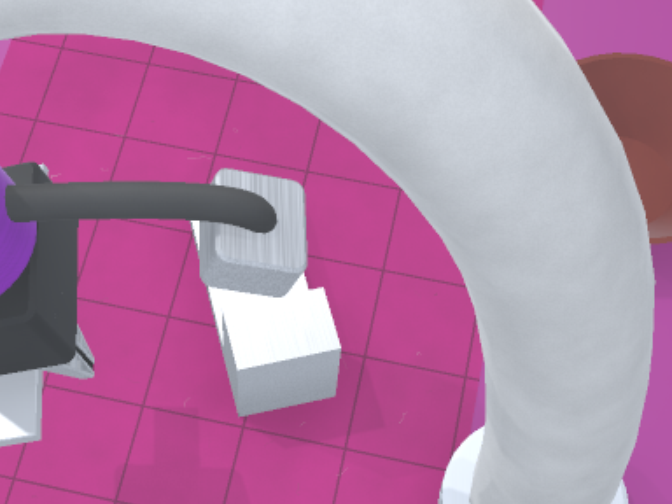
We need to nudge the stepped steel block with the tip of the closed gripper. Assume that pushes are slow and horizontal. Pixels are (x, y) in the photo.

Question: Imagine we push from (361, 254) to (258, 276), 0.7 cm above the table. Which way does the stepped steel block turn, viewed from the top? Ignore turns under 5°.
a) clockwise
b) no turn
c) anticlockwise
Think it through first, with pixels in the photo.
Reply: In the photo, it goes mostly left.
The center of mass is at (270, 324). Projected to the push's height, it's at (269, 336).
The push's line passes above the center of mass.
Pushing left, above the center of mass, turns it counterclockwise.
Answer: c
